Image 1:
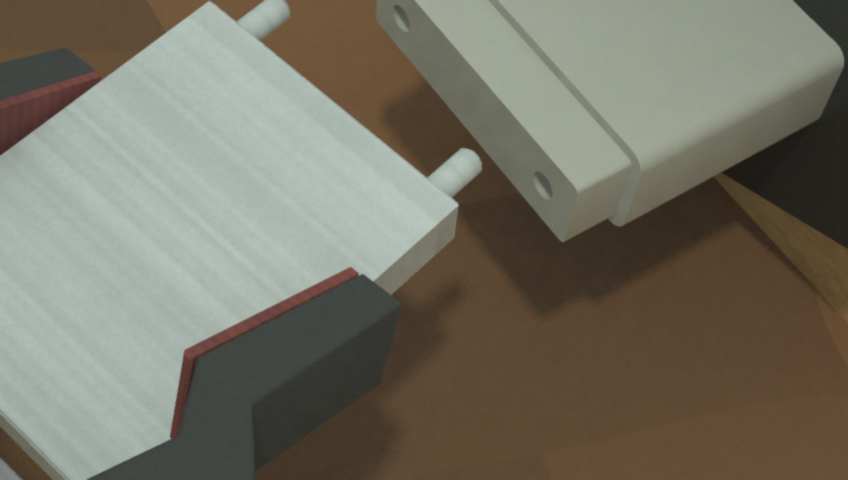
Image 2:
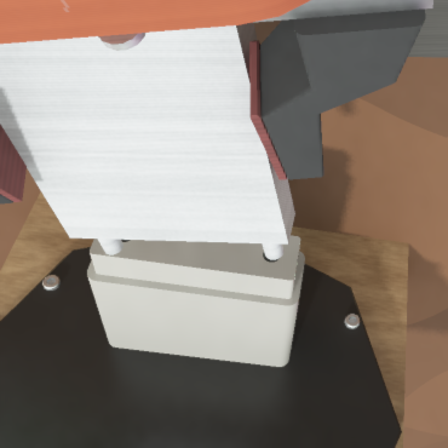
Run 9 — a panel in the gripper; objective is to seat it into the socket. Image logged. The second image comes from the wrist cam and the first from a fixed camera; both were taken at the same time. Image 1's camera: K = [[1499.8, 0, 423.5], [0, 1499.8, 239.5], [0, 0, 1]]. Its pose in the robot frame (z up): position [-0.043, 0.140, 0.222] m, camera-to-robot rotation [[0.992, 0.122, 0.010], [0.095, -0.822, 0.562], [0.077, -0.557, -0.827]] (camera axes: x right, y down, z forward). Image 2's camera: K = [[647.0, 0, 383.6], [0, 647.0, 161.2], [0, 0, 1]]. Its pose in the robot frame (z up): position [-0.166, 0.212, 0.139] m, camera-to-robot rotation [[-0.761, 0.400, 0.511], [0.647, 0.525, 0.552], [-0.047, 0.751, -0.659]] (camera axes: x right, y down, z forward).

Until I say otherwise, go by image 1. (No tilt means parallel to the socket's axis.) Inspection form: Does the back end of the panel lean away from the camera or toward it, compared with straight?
The back end leans 3.9° toward the camera.
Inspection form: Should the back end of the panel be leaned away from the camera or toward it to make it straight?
The back end should be leaned 3.9° away from the camera.
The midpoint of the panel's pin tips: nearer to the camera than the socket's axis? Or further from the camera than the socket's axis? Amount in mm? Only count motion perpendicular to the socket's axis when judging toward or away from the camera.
9 mm nearer
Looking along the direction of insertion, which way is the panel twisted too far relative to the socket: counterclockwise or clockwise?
clockwise
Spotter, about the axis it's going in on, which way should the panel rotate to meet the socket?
Counterclockwise
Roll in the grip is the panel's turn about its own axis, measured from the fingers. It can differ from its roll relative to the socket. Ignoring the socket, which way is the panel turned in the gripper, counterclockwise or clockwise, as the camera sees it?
It's turned clockwise in the gripper.
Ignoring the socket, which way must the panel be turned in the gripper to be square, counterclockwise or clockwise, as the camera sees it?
It must be turned counterclockwise in the gripper.
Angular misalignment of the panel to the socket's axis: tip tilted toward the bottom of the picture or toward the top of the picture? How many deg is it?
13.0° up
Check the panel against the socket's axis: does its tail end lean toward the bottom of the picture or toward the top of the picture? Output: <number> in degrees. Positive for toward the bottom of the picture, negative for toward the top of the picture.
13.0
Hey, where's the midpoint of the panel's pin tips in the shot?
(375, 79)
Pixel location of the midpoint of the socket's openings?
(469, 99)
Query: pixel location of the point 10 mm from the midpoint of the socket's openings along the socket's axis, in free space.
(414, 125)
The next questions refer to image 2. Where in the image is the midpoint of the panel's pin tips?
(194, 251)
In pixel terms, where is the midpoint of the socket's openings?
(199, 244)
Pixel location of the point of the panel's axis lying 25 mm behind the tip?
(162, 174)
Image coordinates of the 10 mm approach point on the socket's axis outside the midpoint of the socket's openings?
(197, 222)
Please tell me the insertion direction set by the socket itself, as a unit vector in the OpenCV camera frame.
[-0.18, 0.64, 0.75]
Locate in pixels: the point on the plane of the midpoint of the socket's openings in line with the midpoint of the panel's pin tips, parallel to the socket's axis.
(196, 287)
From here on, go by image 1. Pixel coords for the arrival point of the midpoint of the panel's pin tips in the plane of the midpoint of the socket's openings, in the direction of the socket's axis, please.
(469, 35)
